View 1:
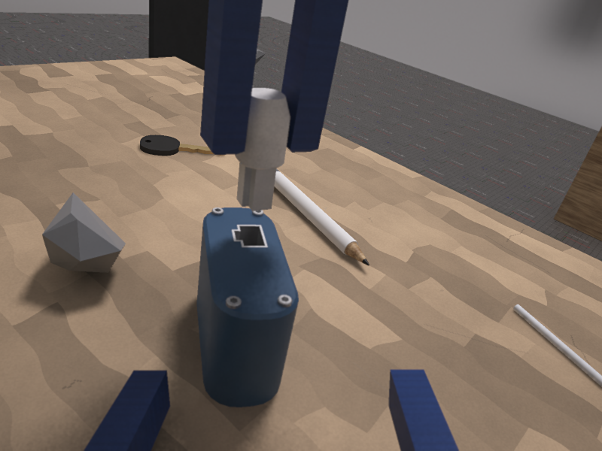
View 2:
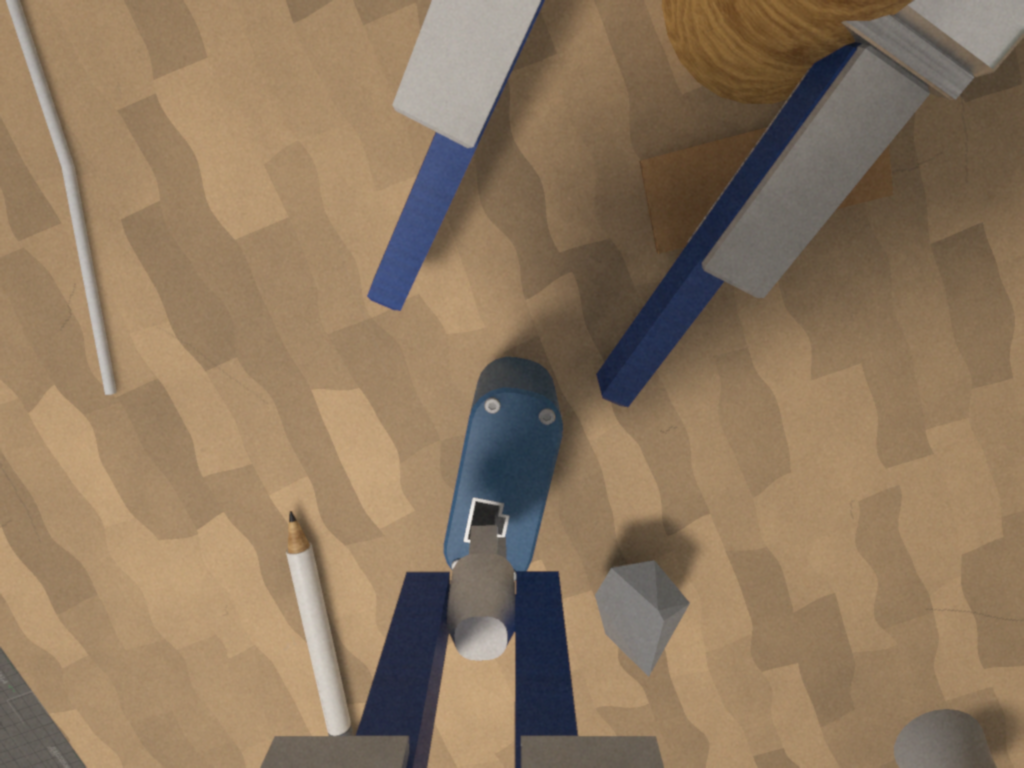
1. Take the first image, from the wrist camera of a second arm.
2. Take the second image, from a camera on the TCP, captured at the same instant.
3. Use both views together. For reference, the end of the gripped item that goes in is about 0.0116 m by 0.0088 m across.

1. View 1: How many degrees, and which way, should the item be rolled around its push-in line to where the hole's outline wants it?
12° clockwise.
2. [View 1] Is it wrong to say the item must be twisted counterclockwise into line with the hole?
Yes
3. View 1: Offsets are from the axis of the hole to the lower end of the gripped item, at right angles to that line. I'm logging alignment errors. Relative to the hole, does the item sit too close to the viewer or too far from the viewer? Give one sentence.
It sits too close to the viewer.
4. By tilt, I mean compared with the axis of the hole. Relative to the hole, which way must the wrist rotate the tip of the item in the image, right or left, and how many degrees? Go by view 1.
Left, 2 degrees
